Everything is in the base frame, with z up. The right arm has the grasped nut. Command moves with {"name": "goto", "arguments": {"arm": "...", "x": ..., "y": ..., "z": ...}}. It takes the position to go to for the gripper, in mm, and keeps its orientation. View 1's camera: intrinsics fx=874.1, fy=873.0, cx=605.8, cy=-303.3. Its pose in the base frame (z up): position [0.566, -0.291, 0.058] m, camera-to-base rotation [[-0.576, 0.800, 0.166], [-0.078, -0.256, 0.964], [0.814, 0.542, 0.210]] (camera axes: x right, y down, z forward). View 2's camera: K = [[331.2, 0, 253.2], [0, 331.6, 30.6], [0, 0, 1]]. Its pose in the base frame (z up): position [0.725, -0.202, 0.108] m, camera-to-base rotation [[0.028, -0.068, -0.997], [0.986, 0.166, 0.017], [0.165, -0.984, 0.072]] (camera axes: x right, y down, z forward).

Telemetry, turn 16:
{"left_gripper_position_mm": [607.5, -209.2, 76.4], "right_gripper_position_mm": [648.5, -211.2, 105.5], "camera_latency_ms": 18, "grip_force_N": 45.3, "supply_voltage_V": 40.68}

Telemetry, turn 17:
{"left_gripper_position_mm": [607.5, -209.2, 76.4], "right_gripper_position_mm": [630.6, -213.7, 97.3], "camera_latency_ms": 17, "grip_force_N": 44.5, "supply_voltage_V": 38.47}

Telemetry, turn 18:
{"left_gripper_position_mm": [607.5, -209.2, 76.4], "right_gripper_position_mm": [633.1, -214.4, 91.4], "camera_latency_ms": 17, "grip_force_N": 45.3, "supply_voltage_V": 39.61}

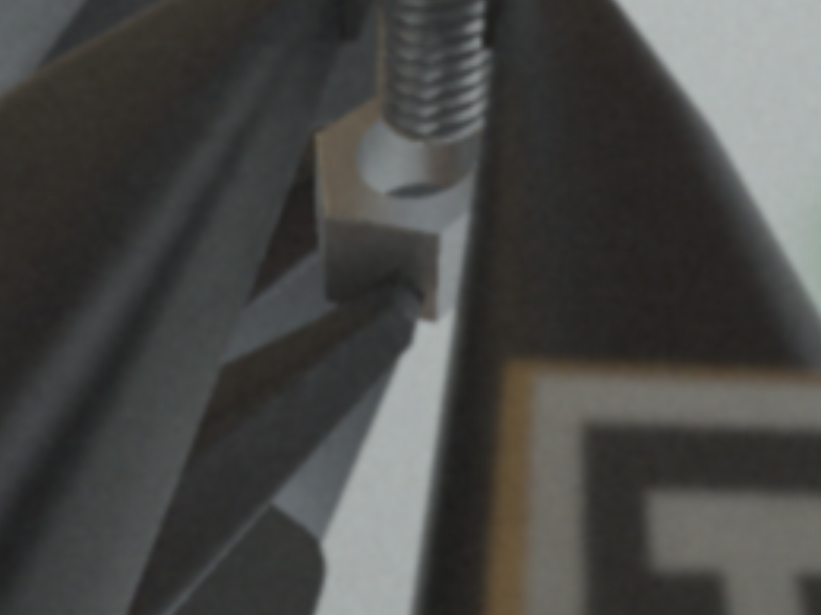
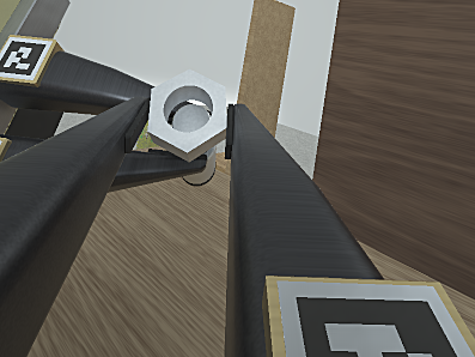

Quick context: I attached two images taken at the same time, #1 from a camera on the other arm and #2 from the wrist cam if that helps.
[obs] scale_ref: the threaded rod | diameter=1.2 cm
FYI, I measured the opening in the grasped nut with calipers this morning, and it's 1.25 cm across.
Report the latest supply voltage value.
39.61 V

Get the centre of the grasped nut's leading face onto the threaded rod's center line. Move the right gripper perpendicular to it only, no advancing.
{"name": "goto", "arguments": {"arm": "right", "x": 632.3, "y": -214.8, "z": 92.8}}

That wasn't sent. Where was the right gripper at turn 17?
[630.6, -213.7, 97.3]
